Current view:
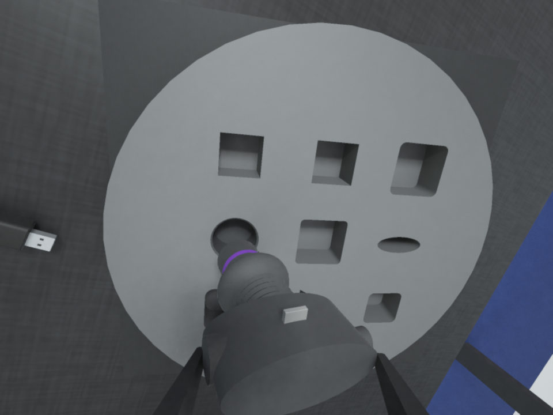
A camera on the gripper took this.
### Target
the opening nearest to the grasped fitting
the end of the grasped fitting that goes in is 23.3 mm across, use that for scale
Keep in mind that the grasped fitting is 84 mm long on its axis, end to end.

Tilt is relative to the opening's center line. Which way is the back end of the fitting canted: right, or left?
It's canted right.
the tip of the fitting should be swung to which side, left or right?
right
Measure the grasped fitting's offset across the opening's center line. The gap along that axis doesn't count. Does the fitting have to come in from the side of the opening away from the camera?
Yes
